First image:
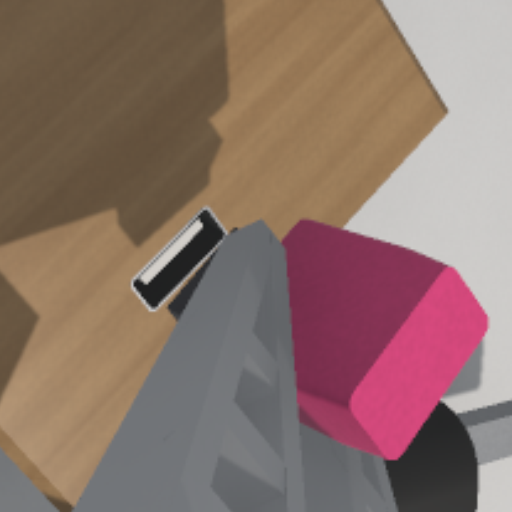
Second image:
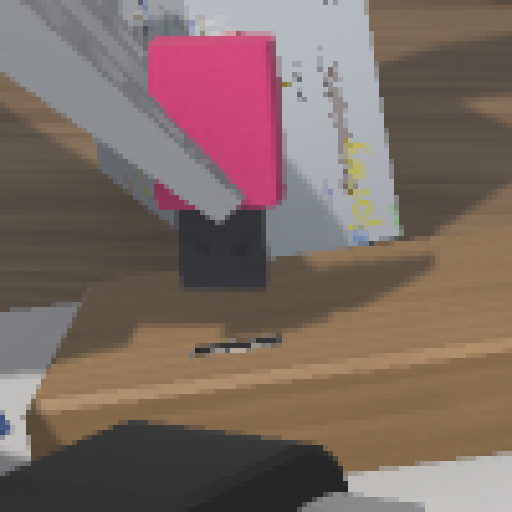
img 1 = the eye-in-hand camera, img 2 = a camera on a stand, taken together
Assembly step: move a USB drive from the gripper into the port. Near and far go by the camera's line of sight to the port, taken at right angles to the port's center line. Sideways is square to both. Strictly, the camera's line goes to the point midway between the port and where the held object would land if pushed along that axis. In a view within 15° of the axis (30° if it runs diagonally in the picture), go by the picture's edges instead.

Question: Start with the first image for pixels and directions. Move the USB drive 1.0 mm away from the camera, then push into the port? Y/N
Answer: No. Tilt the USB drive's back end 7 deg down in the image, pivoting on its tip. Then make that move, and push it straight in.
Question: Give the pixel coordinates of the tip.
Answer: (210, 279)
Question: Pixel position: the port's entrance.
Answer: (179, 258)
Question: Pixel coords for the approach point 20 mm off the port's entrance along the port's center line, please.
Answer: (271, 317)
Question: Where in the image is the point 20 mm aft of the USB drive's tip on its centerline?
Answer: (320, 322)
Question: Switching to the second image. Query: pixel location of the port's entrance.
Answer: (236, 346)
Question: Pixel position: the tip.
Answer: (225, 286)
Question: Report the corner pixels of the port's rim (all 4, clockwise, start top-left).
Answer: (195, 347), (281, 335), (278, 345), (191, 356)
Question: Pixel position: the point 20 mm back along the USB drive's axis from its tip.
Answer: (218, 146)
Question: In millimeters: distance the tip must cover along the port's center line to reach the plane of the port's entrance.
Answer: 8.6 mm
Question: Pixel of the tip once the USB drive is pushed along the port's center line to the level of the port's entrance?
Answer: (235, 344)
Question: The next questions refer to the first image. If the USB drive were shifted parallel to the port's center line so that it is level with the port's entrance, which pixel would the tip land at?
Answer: (173, 255)
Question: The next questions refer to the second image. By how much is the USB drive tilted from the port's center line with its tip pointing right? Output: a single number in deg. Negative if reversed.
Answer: -6
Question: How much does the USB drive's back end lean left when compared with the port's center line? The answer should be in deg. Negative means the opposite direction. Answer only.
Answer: -6
